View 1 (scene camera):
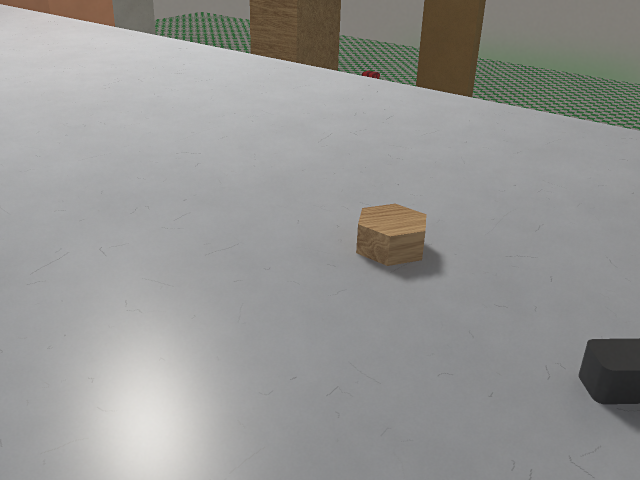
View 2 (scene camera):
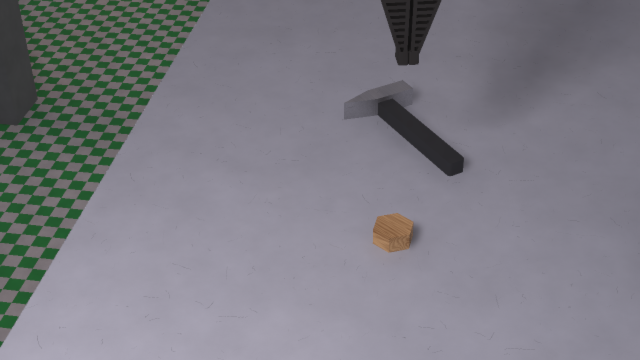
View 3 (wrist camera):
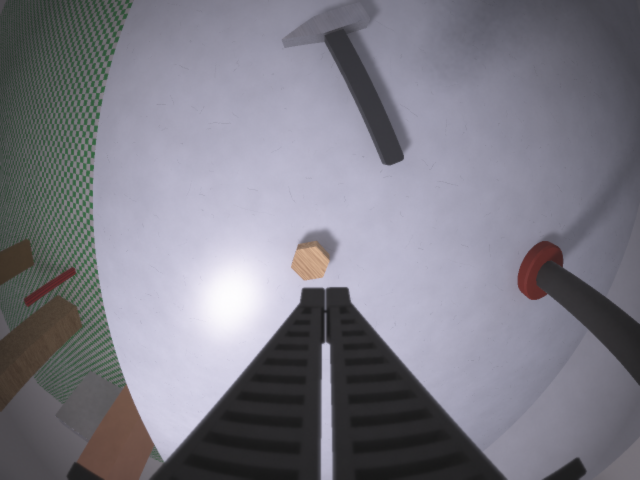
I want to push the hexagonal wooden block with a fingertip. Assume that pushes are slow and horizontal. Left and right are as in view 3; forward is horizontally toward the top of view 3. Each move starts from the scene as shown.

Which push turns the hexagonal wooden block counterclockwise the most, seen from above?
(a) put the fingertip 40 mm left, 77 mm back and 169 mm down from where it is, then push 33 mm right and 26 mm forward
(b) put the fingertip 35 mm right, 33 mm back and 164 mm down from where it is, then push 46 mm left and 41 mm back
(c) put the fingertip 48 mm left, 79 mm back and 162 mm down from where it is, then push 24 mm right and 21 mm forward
(a)
